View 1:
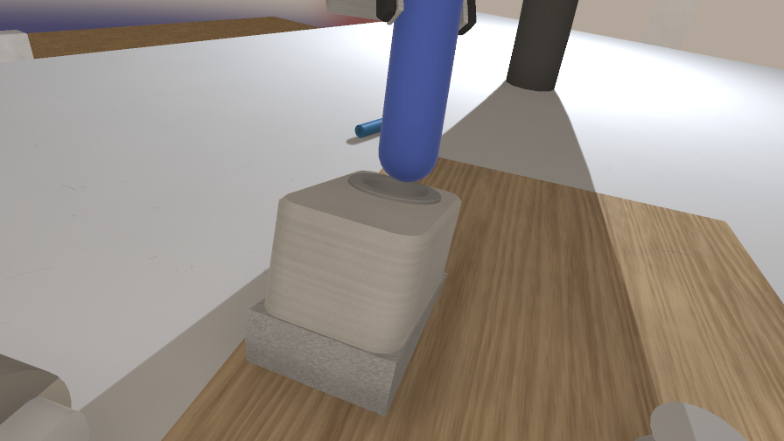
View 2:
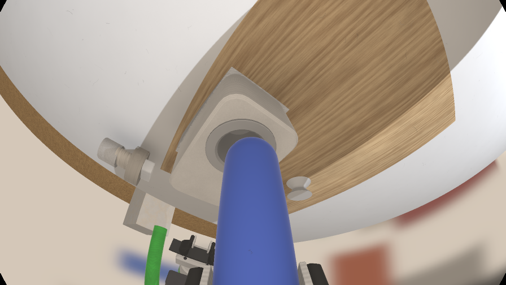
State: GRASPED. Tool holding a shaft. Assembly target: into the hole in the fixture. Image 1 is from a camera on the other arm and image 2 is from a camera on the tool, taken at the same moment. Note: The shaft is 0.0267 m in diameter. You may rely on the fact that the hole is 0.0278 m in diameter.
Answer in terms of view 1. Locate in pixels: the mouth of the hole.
[395, 186]
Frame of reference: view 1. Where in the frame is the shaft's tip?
[404, 180]
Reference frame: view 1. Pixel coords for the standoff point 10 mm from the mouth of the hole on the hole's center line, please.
[400, 164]
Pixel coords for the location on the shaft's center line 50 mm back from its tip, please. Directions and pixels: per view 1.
[420, 65]
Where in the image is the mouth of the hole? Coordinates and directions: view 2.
[241, 151]
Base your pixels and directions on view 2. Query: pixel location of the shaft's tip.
[251, 147]
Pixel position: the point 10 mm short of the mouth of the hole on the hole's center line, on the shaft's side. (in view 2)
[242, 163]
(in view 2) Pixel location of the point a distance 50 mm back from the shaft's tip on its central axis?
[253, 232]
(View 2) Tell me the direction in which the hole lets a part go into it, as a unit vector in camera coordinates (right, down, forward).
[-0.10, -0.59, 0.80]
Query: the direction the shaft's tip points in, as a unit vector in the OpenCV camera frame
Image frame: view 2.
[-0.03, -0.59, 0.80]
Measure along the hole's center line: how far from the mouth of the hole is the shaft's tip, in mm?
1.8 mm
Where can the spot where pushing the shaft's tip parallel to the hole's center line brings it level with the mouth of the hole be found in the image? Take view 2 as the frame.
[250, 145]
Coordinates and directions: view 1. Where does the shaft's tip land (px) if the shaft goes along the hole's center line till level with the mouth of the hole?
[403, 184]
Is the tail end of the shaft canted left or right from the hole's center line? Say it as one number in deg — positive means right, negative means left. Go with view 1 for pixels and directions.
-4
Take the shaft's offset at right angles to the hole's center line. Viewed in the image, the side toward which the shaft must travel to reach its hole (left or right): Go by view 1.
Left
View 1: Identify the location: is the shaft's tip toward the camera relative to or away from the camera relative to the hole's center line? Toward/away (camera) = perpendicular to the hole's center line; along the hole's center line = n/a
away
